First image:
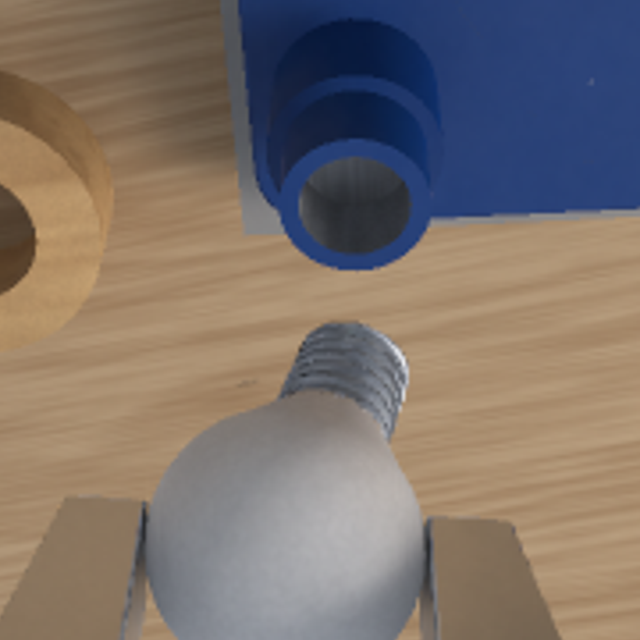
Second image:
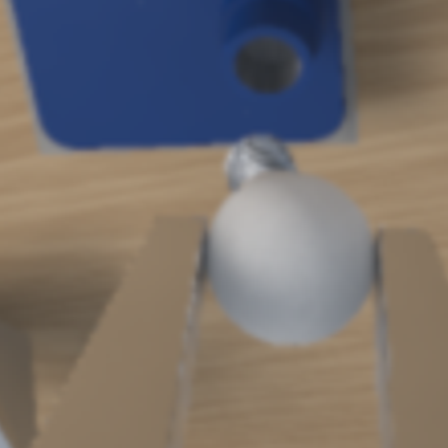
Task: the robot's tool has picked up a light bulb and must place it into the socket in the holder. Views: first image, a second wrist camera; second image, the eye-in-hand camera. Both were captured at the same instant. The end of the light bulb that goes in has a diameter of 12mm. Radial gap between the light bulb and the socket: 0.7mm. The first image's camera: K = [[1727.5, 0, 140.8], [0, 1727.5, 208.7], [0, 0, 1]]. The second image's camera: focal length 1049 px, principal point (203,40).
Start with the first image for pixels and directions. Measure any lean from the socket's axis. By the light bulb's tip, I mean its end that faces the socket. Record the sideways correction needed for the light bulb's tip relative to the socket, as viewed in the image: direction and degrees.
Left, 14°
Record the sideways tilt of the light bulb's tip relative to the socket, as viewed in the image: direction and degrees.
Right, 14°
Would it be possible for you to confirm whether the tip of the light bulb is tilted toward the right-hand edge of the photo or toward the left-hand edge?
It is tilted toward the right-hand edge.
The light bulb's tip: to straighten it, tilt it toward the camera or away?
Away, by 4°.
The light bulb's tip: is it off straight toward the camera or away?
Toward, by 4°.
